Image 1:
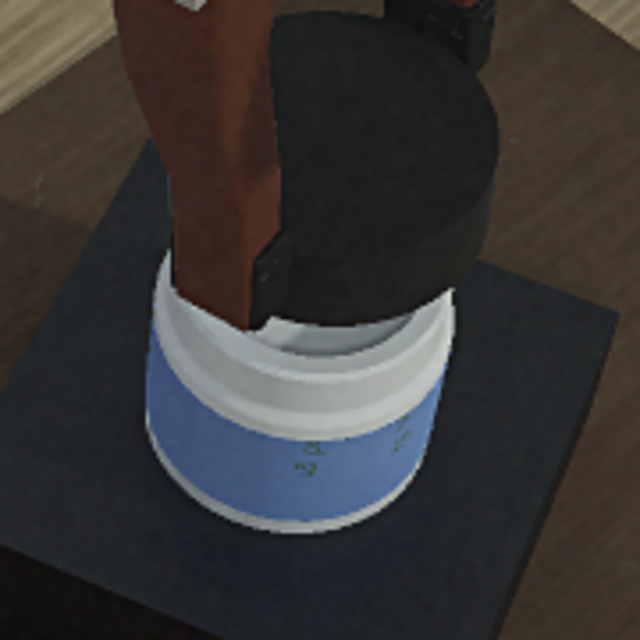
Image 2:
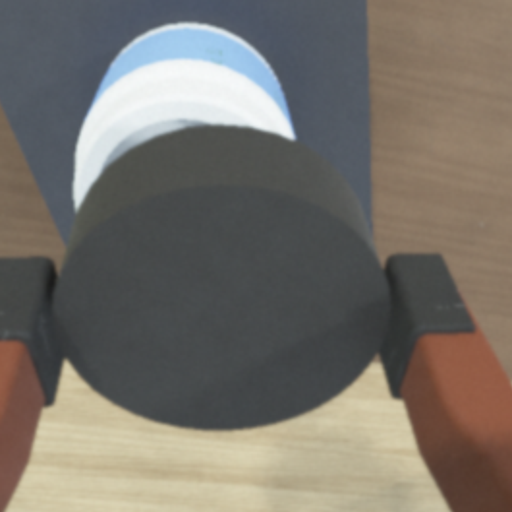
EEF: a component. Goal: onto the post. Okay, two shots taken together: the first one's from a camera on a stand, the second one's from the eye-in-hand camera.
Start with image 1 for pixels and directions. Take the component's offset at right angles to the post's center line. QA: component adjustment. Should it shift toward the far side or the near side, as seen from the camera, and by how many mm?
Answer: Far side, 8.7 mm

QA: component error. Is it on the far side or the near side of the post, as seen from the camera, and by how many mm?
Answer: Near side, 8.7 mm

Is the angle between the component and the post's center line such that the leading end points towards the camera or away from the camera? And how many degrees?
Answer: towards, 1°

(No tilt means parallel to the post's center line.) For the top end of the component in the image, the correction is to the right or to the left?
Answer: right

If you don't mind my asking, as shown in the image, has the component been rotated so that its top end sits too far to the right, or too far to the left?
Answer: Its top end sits 4° too far to the left.
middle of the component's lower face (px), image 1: (328, 200)
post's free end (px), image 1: (311, 261)
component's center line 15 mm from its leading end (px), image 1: (332, 141)
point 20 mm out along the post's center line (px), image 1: (323, 191)
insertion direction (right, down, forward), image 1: [-0.02, 0.66, 0.76]
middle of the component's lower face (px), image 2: (221, 265)
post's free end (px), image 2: (187, 211)
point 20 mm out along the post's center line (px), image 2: (184, 260)
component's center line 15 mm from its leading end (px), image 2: (223, 321)
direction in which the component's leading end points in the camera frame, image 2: [-0.05, -0.72, 0.69]
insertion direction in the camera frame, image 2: [-0.04, -0.67, 0.74]
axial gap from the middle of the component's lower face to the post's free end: 28.6 mm
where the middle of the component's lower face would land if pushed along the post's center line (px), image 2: (220, 192)
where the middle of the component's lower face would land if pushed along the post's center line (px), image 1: (310, 300)

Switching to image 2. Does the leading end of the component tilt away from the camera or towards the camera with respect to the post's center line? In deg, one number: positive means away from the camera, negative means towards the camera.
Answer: -4

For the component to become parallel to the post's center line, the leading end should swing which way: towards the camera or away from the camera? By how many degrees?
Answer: away, 4°
